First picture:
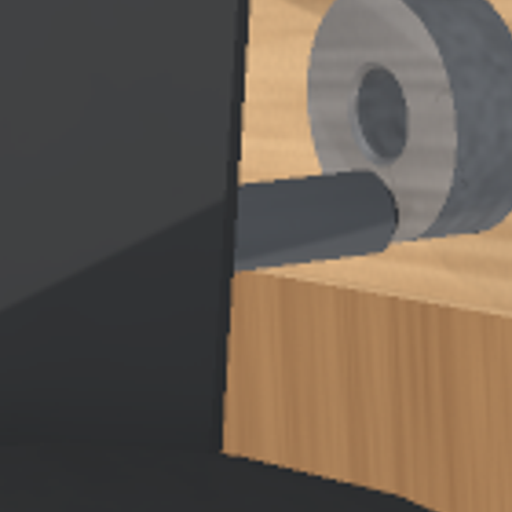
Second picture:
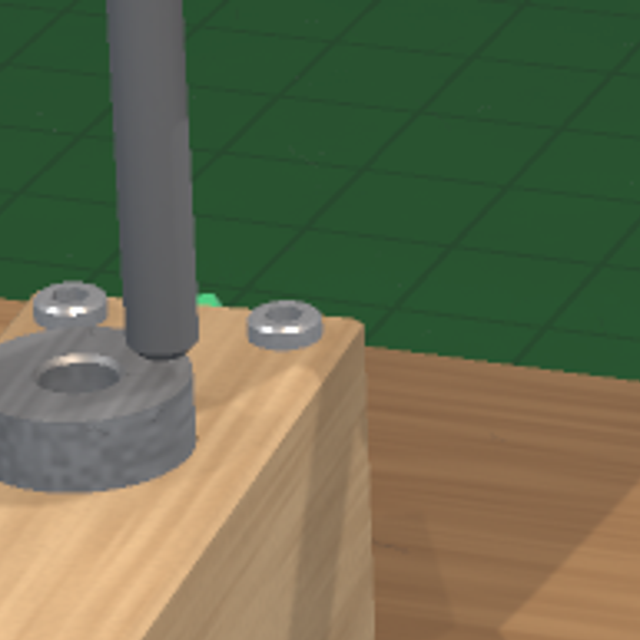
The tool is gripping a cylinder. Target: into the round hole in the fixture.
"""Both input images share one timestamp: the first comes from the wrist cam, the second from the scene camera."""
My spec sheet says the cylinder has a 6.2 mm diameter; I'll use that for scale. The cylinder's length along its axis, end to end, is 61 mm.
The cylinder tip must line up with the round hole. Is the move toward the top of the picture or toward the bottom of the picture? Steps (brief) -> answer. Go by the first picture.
Tip at (382, 210), round hole at (377, 114)
Gap along the axis ≈ 1.8 mm
Pushed straight in, it lands at (403, 207)
Its miss has a component of 95.9 px toward the bottom of the picture
Scale that way ≈ 13.56 px/mm
Offset = 95.9 / 13.56 = 7.1 mm
Final answer: up
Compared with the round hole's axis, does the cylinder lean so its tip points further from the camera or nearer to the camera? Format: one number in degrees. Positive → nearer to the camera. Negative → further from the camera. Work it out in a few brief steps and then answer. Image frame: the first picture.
Tip at (382, 210)
10 mm back along its center line: (261, 224)
If it were straight, that would be at (261, 224)
The difference has a component of 0.0 px nearer to the camera
At about 7.01 px/mm, that's 0.0 / 7.01 = 0.0 mm
Its tail end leans asin(0.0 / 10) = 0° that way
Final answer: 0
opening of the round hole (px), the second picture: (78, 373)
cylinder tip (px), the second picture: (162, 351)
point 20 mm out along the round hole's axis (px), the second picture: (64, 152)
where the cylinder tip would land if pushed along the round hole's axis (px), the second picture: (164, 370)
